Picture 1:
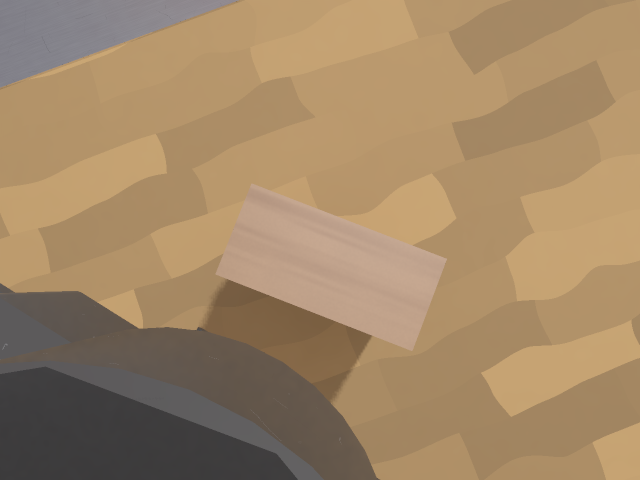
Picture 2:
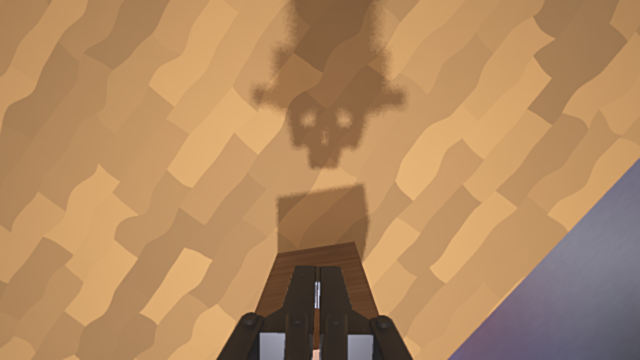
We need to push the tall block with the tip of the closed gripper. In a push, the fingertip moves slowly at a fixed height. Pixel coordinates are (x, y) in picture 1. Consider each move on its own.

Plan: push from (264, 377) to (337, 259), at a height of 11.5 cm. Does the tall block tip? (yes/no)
yes

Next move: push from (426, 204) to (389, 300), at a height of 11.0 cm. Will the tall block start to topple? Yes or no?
Yes
